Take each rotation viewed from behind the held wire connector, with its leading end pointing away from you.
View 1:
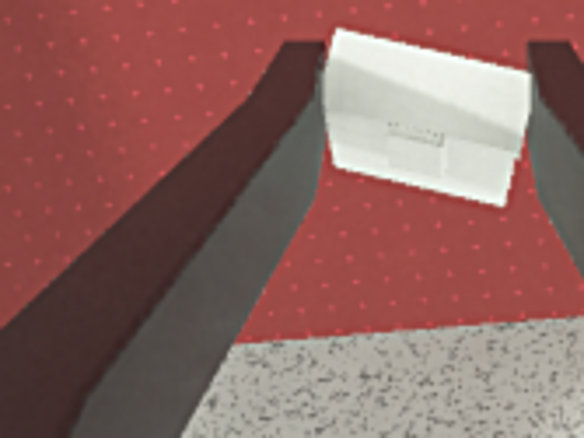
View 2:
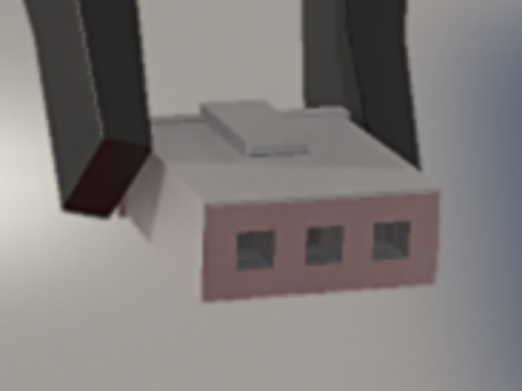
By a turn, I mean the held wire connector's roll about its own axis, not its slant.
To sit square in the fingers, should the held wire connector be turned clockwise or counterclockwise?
counterclockwise
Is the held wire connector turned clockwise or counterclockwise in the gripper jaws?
clockwise
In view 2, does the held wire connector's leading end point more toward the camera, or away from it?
toward
